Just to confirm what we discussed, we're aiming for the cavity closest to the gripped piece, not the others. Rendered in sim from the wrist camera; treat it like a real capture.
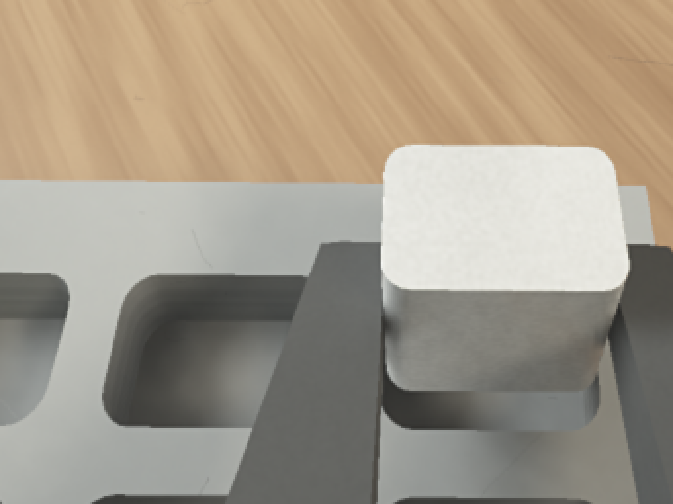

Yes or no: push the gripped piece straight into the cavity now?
Yes. It's lined up and straight, so slide it straight in.

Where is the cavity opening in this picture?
(487, 349)

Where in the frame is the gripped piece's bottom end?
(490, 320)

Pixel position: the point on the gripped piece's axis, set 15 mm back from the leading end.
(496, 264)

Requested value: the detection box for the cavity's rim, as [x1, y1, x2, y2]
[377, 276, 604, 431]

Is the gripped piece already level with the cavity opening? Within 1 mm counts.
no

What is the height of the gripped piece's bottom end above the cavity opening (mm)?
9.3

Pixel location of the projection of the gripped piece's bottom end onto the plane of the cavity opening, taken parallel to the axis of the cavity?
(486, 351)
